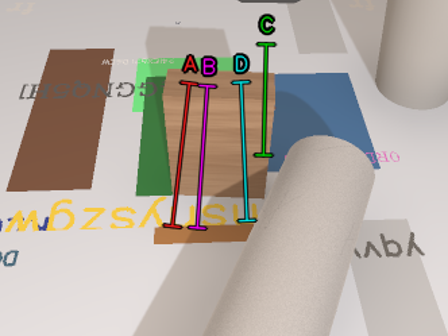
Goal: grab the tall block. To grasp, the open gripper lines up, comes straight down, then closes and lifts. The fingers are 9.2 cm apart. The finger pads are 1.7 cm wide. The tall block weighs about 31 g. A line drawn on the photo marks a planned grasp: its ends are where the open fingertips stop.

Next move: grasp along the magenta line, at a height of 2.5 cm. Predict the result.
It's held firmly, and lifts cleanly.
